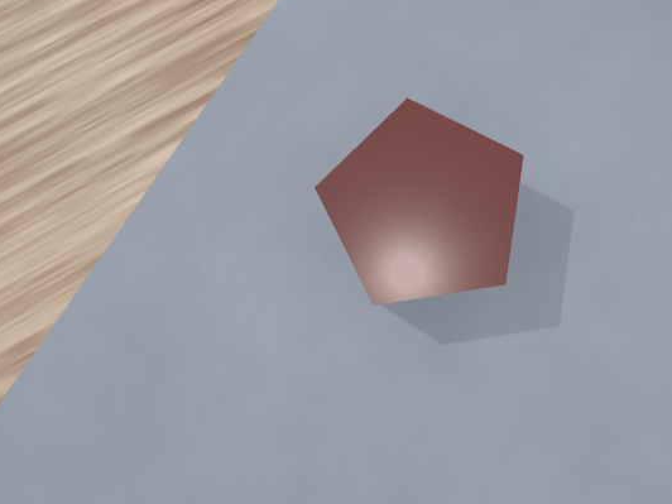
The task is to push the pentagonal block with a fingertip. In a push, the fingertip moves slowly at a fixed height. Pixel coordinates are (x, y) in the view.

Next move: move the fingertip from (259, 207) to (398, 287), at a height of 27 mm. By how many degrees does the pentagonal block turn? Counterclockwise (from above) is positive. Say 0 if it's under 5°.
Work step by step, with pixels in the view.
In the view, it goes mostly right.
The center of mass is at (422, 211). Projected to the push's height, it's at (423, 207).
The push's line passes below the center of mass.
Pushing right, below the center of mass, turns it counterclockwise.
Answer: 25
